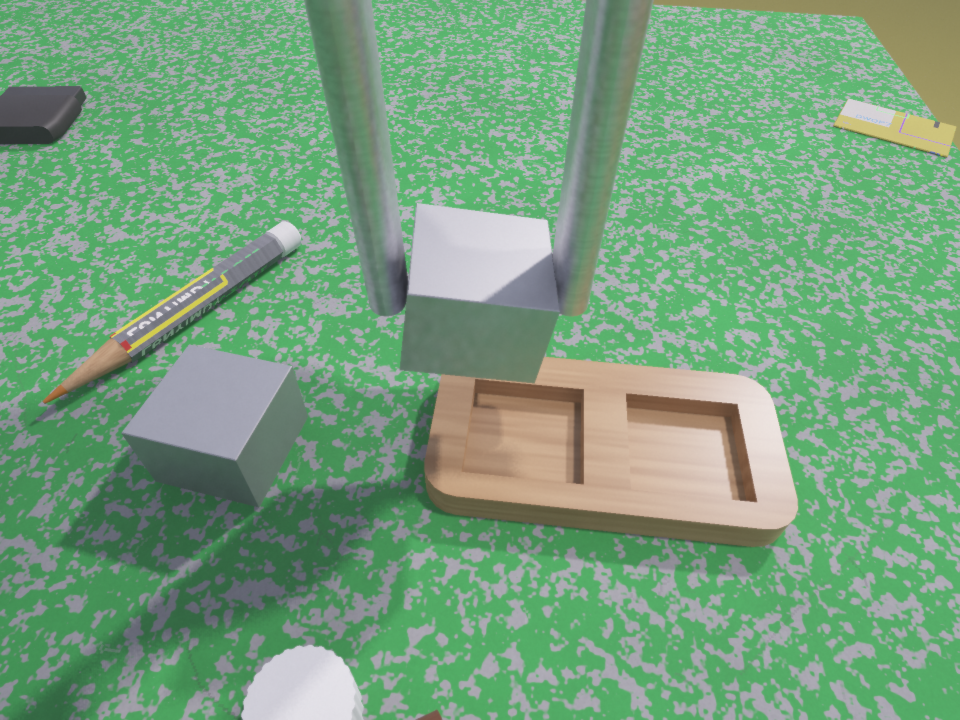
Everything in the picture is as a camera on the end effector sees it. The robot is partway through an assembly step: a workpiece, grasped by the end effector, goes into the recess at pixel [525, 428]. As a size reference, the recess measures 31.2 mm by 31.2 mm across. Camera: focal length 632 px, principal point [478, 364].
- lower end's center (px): [468, 328]
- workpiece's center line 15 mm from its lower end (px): [477, 281]
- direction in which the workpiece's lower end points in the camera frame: [-0.16, 0.65, 0.74]
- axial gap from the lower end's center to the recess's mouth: 32.2 mm
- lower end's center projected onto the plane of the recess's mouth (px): [467, 410]
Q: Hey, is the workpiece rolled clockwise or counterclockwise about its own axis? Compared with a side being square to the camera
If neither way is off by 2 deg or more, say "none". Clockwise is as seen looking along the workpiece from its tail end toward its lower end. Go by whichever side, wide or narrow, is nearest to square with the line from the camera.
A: counterclockwise
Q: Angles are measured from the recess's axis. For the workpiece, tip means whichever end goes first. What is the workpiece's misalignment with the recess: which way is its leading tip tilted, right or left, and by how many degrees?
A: Left, 8 degrees
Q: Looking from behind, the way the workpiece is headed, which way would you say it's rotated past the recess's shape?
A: Counterclockwise.
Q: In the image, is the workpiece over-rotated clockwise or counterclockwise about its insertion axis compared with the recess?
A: counterclockwise
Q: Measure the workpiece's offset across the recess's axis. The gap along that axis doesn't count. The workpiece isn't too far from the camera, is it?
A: Yes, it is.
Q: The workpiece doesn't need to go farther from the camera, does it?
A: No, it doesn't.
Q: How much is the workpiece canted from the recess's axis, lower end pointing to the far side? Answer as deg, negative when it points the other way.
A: -1
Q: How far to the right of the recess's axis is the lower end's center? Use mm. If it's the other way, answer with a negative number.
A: -16.2
